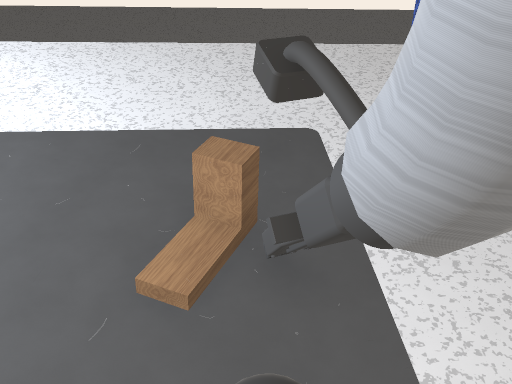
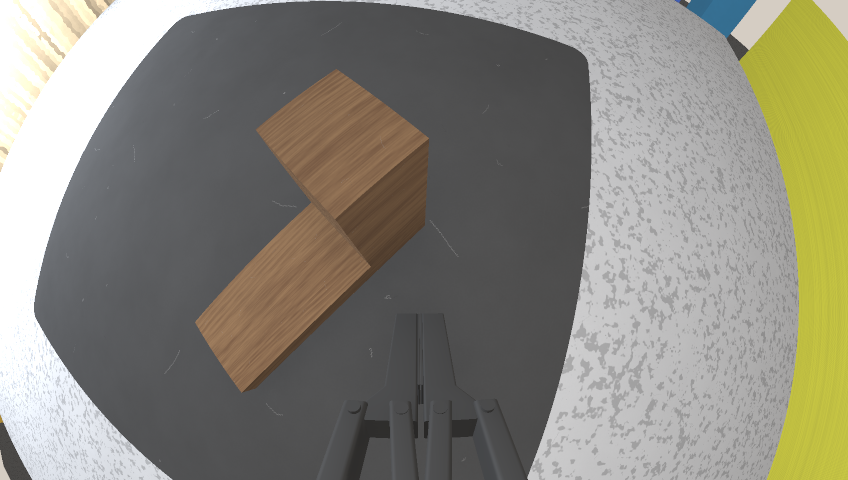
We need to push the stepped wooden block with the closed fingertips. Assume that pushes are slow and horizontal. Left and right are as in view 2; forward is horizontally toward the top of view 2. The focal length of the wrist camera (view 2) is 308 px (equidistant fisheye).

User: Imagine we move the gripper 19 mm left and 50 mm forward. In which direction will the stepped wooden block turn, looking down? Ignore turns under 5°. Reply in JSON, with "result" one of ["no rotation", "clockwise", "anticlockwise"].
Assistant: {"result": "anticlockwise"}

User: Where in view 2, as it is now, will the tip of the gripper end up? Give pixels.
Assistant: (380, 217)

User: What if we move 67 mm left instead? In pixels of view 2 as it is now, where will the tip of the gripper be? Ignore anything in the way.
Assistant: (278, 318)

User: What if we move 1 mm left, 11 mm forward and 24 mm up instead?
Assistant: (418, 294)

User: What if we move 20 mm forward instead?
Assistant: (419, 279)

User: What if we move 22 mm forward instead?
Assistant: (419, 276)

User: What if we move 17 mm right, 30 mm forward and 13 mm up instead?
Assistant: (459, 251)
